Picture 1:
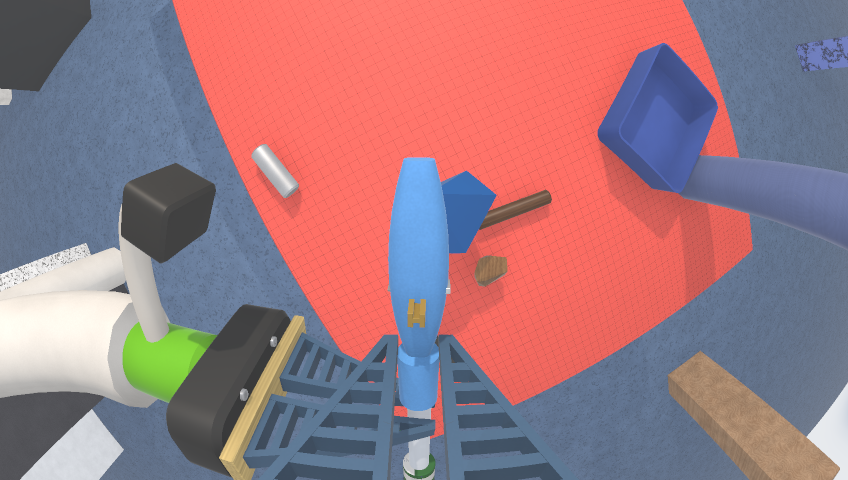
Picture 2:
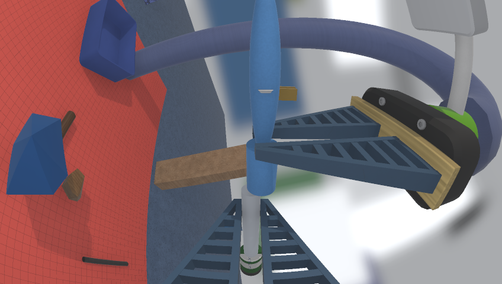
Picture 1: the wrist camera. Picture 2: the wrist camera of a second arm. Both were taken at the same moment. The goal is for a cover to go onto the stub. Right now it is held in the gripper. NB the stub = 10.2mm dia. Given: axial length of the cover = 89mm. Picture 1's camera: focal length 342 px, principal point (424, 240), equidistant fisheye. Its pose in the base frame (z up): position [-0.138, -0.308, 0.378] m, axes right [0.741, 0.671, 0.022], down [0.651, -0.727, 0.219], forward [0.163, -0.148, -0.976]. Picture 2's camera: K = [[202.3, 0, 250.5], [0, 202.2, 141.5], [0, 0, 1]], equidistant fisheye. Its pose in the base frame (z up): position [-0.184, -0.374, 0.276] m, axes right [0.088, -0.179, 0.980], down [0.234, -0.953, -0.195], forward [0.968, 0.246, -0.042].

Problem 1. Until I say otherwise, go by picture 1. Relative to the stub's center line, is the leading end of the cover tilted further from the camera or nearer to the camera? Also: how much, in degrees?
0°

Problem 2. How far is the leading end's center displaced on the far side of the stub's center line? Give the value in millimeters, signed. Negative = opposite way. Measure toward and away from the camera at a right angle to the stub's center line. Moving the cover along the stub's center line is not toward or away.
-5.1

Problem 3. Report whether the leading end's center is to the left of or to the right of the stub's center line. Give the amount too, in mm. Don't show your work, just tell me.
left, 0.4 mm
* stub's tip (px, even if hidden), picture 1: (419, 390)
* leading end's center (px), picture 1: (418, 397)
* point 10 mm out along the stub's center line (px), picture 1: (419, 373)
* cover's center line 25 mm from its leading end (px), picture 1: (418, 350)
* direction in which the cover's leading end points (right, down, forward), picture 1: [-0.01, 0.92, 0.40]
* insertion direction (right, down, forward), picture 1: [-0.01, 0.92, 0.40]
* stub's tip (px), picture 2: (251, 189)
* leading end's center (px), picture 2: (261, 187)
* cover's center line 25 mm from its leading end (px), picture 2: (262, 143)
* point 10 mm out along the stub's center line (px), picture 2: (251, 174)
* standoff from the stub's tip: 1.9 mm
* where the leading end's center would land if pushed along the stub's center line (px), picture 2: (261, 189)
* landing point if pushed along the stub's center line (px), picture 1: (418, 400)

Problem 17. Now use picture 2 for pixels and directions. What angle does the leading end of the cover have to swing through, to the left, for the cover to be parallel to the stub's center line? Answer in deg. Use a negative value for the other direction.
0
